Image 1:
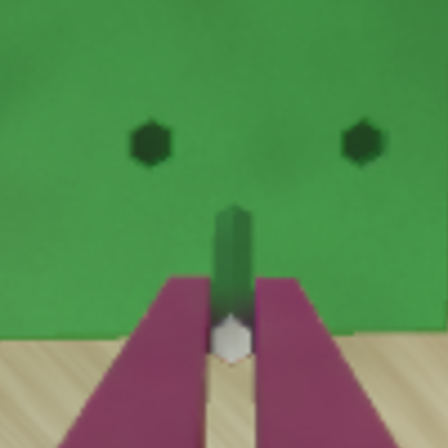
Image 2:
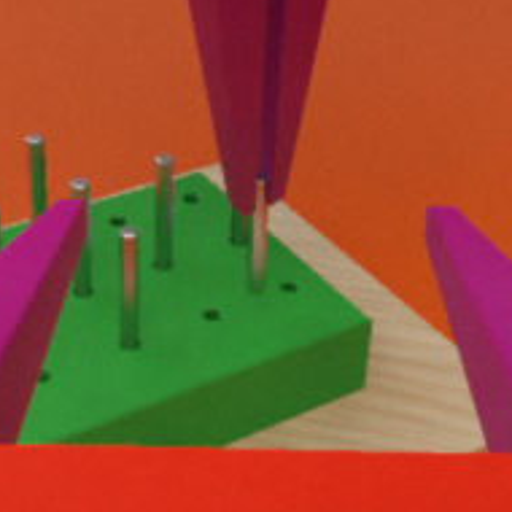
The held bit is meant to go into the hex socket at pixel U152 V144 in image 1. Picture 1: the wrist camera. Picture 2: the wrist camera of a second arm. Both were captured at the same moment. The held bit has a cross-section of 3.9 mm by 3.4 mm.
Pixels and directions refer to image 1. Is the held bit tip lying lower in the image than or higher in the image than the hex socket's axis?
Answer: Lower

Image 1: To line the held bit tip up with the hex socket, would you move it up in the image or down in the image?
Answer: Up

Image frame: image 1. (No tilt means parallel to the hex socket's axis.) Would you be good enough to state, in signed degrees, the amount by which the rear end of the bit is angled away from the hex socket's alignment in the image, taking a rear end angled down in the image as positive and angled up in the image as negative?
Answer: +8.8°

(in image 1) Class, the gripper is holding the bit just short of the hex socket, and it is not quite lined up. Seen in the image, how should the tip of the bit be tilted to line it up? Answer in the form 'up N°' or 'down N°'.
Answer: down 8.8°

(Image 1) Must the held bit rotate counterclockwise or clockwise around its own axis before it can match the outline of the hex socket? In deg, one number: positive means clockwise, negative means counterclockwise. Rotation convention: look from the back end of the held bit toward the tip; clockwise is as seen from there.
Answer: 0.0

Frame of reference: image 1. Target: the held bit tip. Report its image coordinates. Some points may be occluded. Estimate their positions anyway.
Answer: x=233, y=224

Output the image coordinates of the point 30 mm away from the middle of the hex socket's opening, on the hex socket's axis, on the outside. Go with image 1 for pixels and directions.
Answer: x=193, y=176

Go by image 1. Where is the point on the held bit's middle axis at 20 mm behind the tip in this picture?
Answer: x=232, y=291

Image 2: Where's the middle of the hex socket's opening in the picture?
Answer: x=212, y=314

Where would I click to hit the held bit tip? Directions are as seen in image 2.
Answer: x=256, y=289

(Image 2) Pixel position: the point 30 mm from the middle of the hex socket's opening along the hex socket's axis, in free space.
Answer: x=217, y=194

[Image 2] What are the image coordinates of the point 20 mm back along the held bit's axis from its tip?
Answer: x=257, y=221

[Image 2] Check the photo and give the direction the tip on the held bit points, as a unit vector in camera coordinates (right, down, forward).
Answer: [-0.01, 0.70, 0.71]

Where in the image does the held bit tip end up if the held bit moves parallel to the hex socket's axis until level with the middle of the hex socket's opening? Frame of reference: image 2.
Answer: x=254, y=321

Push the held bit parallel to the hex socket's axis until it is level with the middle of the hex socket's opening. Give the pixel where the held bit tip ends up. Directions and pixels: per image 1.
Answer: x=221, y=213
